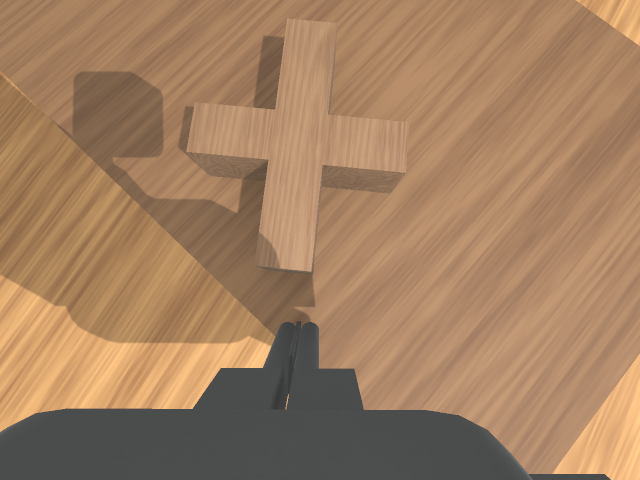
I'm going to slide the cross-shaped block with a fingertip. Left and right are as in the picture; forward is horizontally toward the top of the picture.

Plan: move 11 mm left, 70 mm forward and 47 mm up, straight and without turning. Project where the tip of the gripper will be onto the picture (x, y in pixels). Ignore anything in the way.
(261, 155)

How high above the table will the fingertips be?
52 mm

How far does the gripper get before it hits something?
About 28 mm

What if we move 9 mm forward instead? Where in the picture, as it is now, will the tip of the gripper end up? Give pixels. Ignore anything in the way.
(299, 319)

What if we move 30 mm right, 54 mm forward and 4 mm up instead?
(361, 224)

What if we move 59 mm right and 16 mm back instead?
(425, 375)
